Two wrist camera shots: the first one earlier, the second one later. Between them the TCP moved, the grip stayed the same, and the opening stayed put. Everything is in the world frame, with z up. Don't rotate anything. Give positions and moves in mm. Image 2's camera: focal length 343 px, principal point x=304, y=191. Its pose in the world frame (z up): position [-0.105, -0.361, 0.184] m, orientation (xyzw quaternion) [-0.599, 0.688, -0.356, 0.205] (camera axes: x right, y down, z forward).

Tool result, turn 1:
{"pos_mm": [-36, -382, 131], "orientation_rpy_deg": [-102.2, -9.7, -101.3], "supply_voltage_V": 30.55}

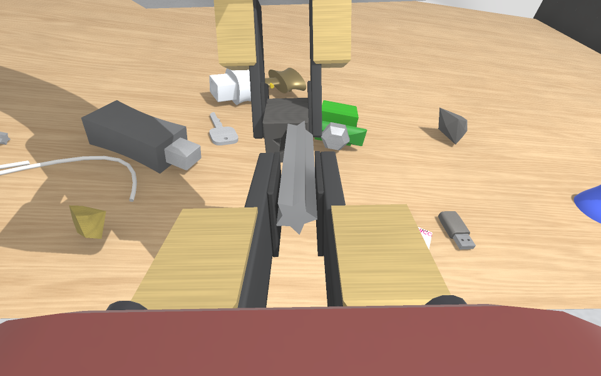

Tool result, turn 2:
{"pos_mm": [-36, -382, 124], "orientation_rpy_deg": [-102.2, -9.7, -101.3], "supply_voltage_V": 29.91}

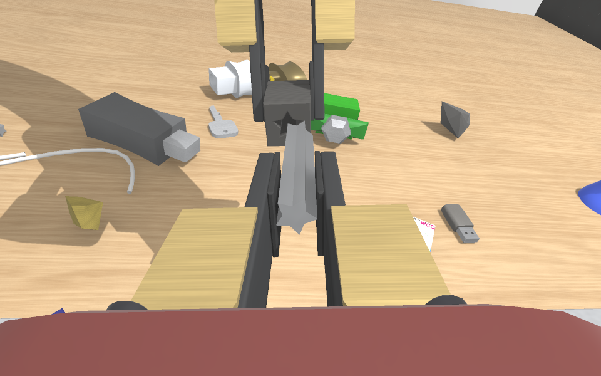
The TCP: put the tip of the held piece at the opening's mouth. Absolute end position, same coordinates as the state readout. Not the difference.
[-29, -380, 123]
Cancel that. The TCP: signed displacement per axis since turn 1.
[0, 0, -7]
